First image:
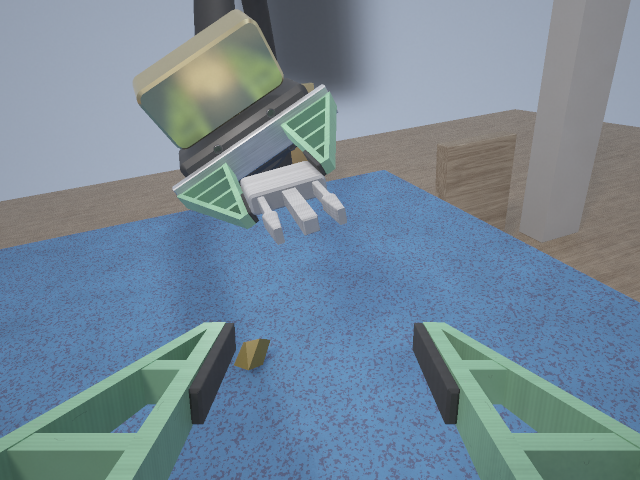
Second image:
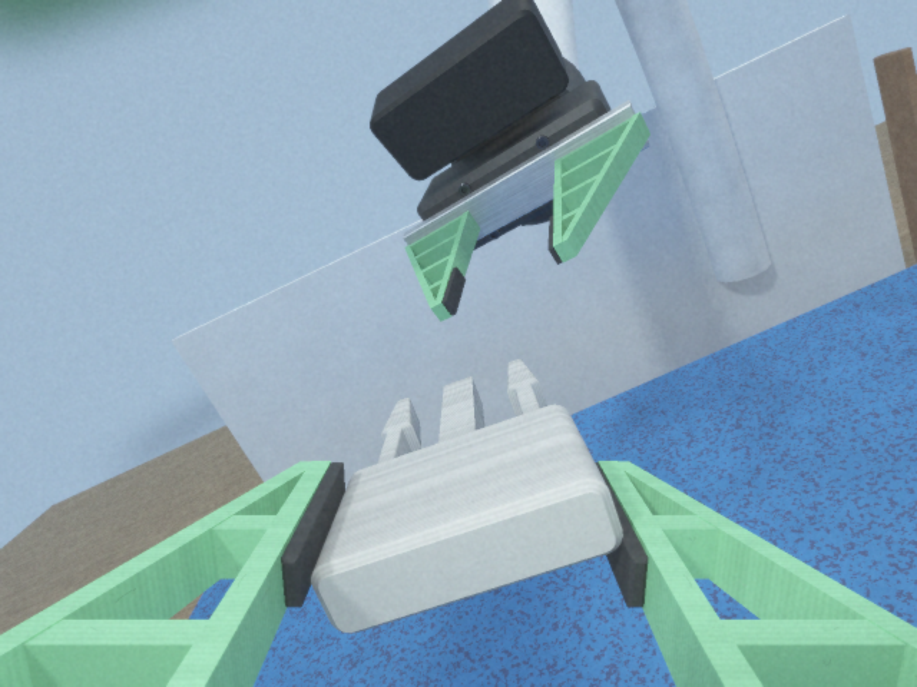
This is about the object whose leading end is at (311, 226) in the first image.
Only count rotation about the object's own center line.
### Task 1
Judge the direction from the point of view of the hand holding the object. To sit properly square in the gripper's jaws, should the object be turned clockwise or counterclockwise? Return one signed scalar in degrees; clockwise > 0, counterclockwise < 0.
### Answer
+20
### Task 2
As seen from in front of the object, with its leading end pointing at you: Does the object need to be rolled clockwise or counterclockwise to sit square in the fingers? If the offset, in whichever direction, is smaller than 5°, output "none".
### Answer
Counterclockwise
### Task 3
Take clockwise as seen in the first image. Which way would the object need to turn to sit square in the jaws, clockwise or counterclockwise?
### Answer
Counterclockwise
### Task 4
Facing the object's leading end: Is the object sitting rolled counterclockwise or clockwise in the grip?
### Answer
Clockwise
